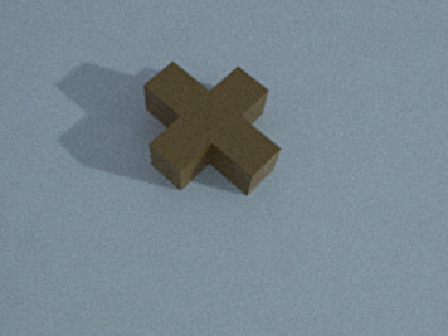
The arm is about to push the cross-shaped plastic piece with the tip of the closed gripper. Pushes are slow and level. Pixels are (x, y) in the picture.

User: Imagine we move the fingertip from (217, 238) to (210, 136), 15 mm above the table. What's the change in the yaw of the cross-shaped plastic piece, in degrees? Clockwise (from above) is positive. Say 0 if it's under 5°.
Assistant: 0
